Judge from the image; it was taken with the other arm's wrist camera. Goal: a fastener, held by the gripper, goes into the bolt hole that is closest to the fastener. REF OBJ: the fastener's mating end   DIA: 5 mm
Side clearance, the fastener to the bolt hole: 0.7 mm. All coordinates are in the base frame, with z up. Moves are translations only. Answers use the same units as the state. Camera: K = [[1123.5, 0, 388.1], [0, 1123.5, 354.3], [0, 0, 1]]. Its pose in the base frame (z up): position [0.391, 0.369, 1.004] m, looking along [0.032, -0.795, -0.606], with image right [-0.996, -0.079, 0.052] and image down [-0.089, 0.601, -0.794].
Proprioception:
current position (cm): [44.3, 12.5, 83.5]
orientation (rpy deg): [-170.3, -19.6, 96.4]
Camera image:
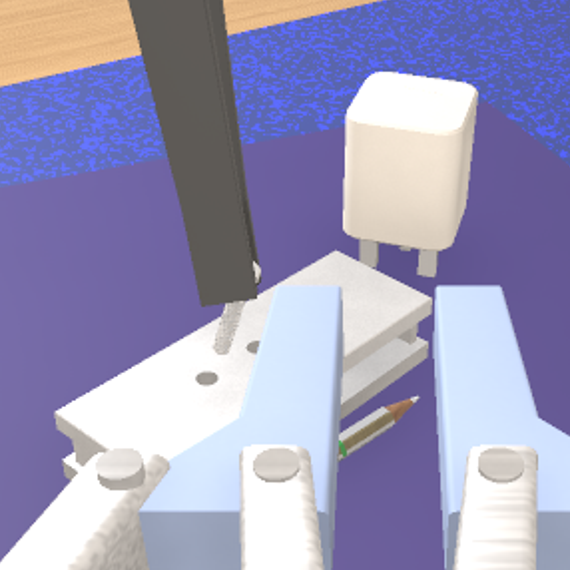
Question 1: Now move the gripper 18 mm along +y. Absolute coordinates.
[44.3, 14.3, 83.5]

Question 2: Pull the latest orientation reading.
[-170.3, -19.6, 96.4]

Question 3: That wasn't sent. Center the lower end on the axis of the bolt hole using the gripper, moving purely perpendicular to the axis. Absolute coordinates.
[44.7, 12.6, 83.5]
